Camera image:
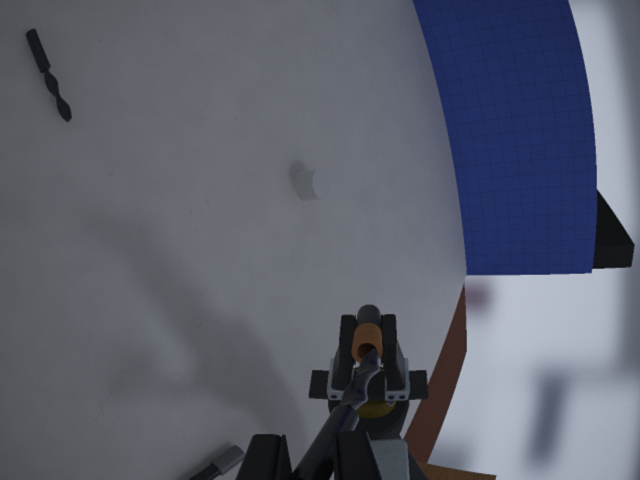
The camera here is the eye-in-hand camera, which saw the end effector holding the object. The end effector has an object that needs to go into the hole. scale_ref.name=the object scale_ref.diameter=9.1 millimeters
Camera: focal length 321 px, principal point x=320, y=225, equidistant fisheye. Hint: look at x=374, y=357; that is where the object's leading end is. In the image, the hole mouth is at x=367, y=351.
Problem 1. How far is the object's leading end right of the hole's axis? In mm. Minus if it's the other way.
+3.6

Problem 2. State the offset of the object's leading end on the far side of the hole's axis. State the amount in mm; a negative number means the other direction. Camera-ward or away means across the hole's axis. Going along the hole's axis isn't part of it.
-5.8

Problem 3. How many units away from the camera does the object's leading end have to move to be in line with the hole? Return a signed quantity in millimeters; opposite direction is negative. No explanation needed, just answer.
+5.8

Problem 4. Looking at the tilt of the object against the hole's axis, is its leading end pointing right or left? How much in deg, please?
12 deg right

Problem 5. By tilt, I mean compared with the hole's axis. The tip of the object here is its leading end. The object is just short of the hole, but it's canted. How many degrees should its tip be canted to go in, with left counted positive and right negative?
+12°
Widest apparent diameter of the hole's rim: 20 px
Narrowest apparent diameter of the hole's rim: 18 px
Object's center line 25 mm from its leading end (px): x=360, y=386
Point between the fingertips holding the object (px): x=312, y=462
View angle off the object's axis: 29 deg
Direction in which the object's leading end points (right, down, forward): [0.36, -0.07, 0.93]
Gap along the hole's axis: 17.3 mm
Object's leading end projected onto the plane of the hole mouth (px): x=374, y=341
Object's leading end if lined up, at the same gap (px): x=365, y=368
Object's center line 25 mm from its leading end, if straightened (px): x=374, y=387
